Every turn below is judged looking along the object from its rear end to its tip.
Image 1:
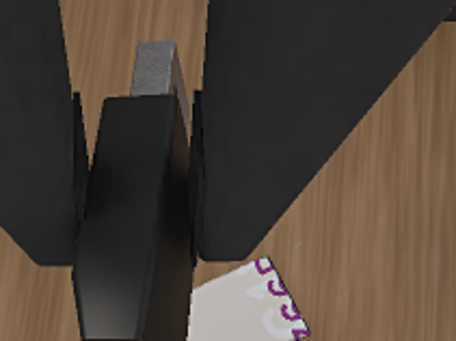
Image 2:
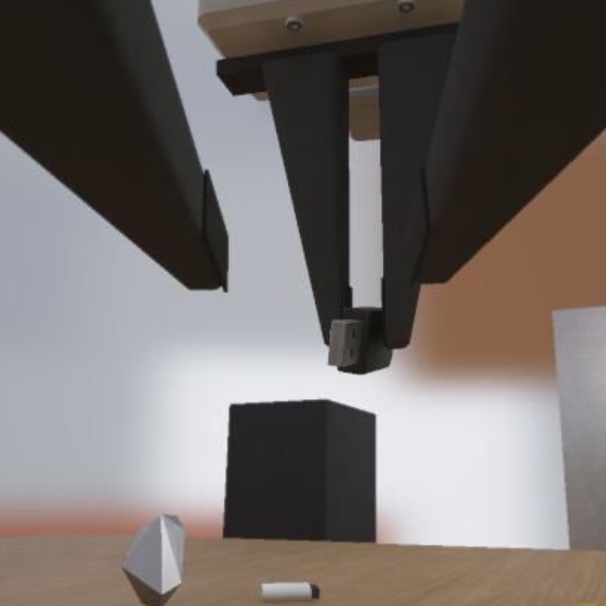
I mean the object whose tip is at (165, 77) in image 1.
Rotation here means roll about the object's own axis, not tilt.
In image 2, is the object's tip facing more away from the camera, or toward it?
toward
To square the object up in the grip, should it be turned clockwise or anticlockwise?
clockwise
